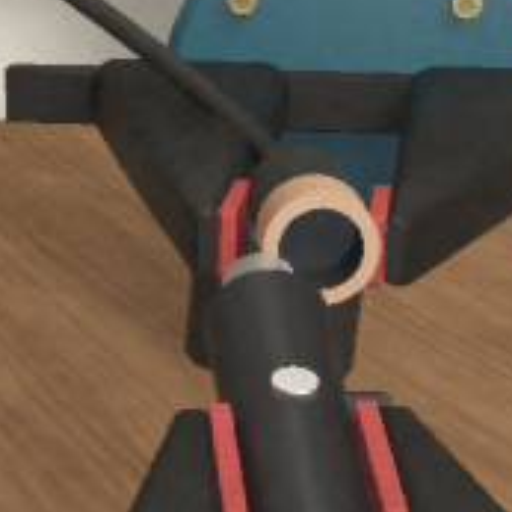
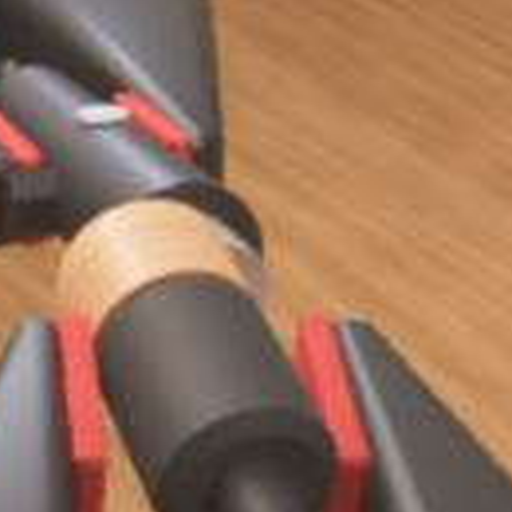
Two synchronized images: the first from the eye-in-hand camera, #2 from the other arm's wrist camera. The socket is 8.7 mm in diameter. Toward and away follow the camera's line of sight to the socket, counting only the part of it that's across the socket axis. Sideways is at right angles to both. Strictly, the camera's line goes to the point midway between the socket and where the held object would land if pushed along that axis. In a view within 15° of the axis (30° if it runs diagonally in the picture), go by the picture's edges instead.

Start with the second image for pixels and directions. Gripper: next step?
Swing the held insert's tail end 8.3 deg to the right and 12.4 deg nearer to the camera, pivoting on its tip. Shift the held insert 4.2 mm to the left and 5.8 mm nearer to the camera. Then guide it straight in.
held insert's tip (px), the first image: (258, 284)
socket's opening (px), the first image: (321, 249)
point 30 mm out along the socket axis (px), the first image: (363, 343)
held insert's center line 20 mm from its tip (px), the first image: (281, 397)
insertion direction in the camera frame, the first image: [0.04, -0.29, 0.96]
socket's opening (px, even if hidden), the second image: (140, 273)
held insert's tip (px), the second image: (220, 294)
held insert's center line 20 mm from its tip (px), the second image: (130, 210)
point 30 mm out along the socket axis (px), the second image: (35, 65)
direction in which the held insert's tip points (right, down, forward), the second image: [0.22, 0.29, -0.93]
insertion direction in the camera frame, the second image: [0.19, 0.52, -0.83]
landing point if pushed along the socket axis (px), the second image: (225, 303)
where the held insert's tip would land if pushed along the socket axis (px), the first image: (257, 281)
